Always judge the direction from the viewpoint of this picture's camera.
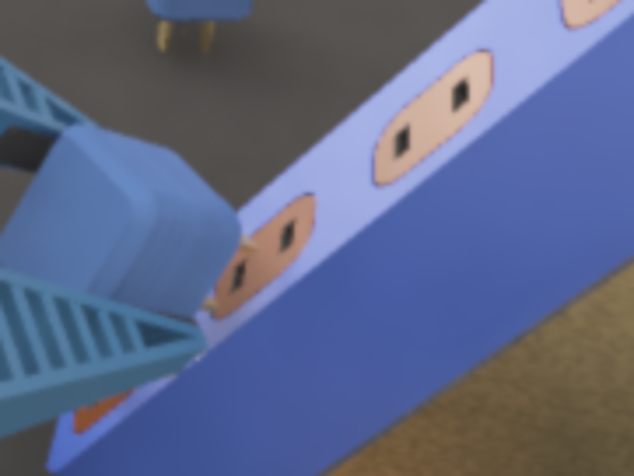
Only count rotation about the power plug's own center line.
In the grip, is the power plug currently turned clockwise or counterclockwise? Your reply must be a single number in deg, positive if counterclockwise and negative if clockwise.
19
